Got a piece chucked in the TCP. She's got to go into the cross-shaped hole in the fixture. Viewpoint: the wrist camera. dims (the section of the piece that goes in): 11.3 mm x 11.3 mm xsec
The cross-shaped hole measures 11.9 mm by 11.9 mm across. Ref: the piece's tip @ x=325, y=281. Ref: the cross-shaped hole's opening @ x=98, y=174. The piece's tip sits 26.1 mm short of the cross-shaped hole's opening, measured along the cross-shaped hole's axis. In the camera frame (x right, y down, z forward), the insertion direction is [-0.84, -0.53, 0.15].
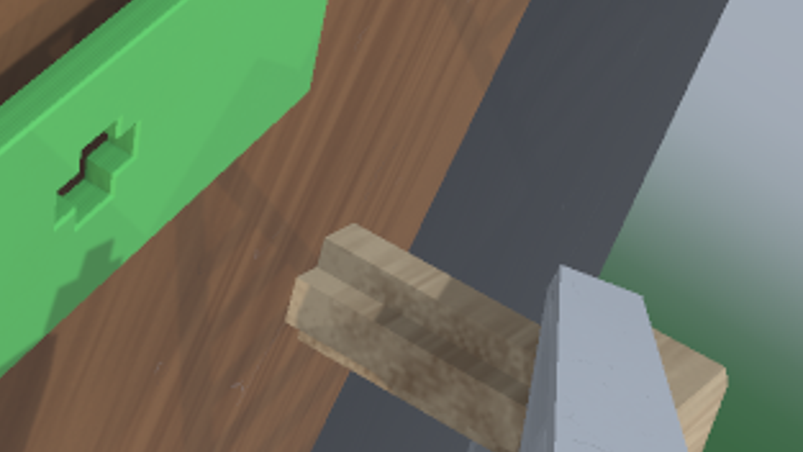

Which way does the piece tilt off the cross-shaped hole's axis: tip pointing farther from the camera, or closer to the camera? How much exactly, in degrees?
Farther, 9°
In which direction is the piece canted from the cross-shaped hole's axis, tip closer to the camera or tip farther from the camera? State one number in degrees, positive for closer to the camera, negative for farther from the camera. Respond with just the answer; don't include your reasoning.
-9
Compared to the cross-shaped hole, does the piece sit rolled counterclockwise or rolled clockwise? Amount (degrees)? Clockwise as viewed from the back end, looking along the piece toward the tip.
Clockwise, 21°
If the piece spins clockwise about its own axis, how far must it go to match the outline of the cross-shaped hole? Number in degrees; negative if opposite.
-21
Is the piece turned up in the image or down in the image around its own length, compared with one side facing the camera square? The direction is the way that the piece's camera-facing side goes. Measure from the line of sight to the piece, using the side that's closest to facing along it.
Down
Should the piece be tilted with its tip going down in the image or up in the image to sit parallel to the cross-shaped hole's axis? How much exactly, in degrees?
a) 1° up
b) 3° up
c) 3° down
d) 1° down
b
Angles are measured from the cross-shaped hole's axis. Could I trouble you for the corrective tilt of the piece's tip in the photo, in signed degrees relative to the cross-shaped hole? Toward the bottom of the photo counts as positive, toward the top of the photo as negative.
-3°
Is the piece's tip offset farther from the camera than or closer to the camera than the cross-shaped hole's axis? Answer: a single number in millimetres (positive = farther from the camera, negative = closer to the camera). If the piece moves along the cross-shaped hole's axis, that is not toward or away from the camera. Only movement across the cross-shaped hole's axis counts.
-3.7
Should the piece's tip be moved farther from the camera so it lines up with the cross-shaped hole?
Yes
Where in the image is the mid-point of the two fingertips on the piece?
x=553, y=371
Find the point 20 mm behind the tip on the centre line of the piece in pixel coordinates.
x=500, y=379
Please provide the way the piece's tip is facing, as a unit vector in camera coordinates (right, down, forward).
[-0.84, -0.45, 0.30]
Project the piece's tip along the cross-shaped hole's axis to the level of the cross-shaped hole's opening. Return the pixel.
x=105, y=138
